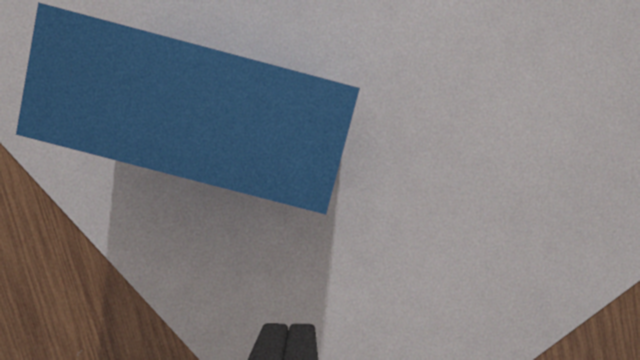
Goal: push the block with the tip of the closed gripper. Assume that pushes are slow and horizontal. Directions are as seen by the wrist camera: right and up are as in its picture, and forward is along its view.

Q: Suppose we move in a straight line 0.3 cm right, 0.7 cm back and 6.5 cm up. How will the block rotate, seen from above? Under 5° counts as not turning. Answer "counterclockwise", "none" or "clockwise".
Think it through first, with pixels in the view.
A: The push goes from (288, 349) to (295, 148).
In the view, it goes mostly up.
The center of mass is at (213, 118). Projected to the push's height, it's at (203, 115).
The push's line passes right of the center of mass.
Pushing up, right of the center of mass, turns it counterclockwise.
Answer: counterclockwise

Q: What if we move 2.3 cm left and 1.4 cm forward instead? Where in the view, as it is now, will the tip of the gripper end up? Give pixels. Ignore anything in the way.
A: (229, 331)
